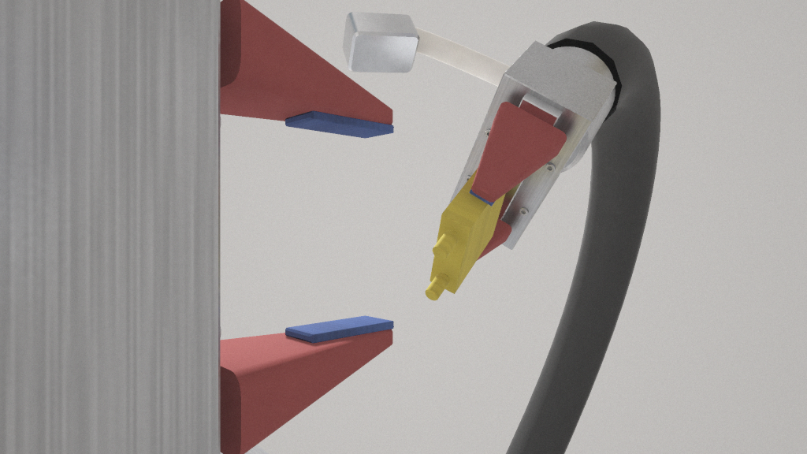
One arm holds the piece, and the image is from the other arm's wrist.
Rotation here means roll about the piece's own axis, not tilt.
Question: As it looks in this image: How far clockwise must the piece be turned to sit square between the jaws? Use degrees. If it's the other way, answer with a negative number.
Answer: 8.3

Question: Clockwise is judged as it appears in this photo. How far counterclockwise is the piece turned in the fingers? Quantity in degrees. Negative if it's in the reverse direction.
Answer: 8.3
